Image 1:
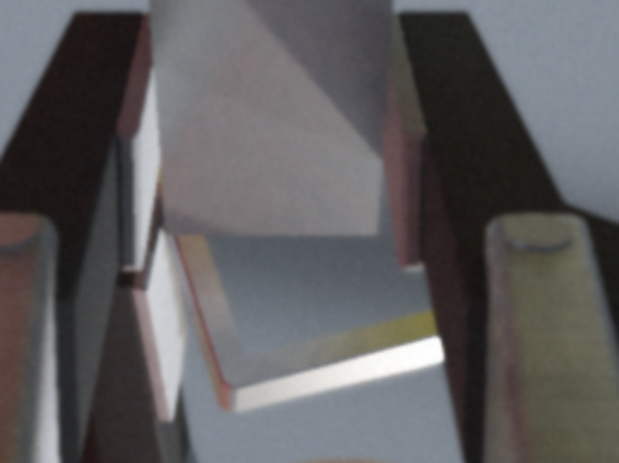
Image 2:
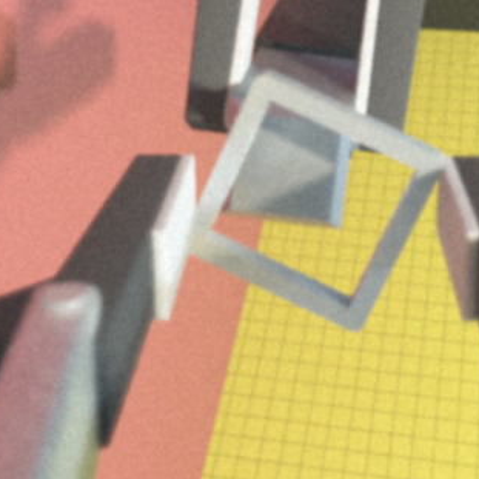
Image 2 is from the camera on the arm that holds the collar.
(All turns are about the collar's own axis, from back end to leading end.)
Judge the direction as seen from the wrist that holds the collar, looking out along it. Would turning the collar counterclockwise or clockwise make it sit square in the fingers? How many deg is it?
Counterclockwise, 24.3°

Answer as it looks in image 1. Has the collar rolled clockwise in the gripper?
No

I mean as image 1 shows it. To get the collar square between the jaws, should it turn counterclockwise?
No

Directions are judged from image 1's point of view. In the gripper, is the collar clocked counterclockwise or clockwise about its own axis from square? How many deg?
Counterclockwise, 24.3°
